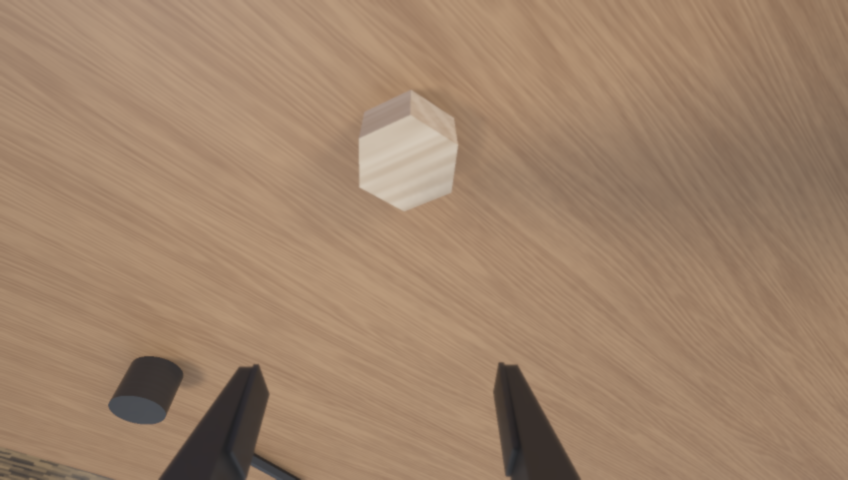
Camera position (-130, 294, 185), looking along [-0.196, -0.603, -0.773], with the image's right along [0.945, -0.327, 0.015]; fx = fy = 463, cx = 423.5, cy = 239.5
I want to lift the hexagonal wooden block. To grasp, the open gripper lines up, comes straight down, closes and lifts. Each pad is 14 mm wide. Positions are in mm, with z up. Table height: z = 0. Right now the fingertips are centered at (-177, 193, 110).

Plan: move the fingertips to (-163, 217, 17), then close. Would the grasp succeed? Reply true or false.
true

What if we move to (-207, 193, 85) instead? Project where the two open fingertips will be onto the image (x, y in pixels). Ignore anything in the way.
(203, 332) and (396, 331)

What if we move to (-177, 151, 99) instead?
(336, 418) and (519, 416)

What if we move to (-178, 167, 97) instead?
(312, 390) and (504, 389)

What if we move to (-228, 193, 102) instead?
(129, 390) and (335, 388)

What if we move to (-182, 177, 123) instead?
(267, 455) and (499, 453)

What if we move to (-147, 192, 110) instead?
(365, 357) and (605, 355)

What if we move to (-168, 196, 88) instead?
(302, 304) and (513, 303)

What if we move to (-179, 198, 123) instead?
(232, 414) and (489, 412)
